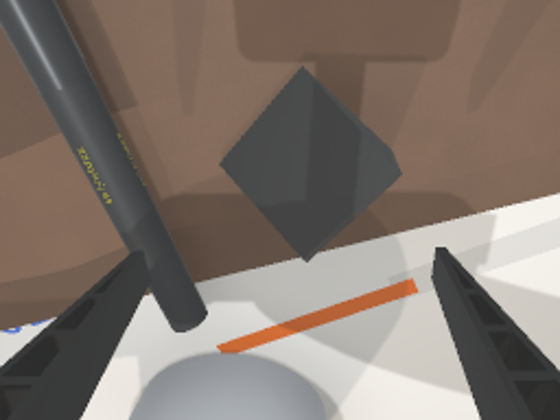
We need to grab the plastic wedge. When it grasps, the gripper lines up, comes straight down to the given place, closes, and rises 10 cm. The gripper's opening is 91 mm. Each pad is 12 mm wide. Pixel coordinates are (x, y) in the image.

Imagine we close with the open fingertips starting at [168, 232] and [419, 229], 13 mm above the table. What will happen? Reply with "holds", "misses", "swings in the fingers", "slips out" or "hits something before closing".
slips out
